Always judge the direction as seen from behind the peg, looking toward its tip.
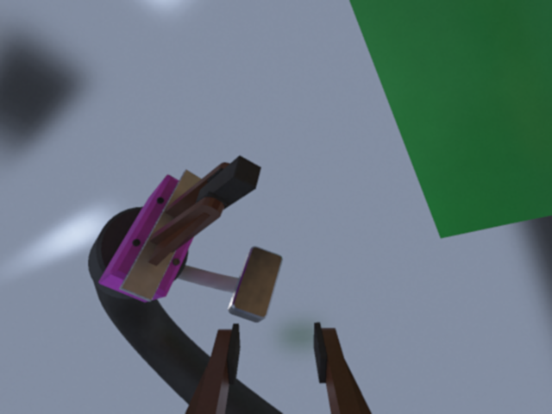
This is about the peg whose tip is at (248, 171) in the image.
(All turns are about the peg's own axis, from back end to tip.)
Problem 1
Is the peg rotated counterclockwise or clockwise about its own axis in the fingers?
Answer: Clockwise

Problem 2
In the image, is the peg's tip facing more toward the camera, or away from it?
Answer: Toward
